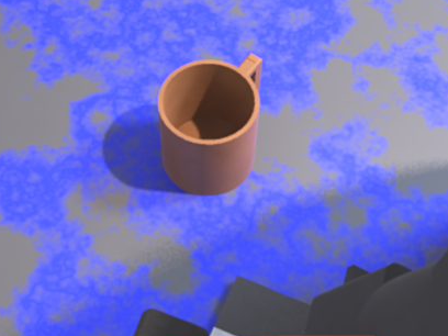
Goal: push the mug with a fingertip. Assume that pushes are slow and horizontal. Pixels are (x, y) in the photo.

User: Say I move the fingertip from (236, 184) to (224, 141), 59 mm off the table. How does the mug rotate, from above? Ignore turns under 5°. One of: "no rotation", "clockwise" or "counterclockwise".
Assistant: no rotation
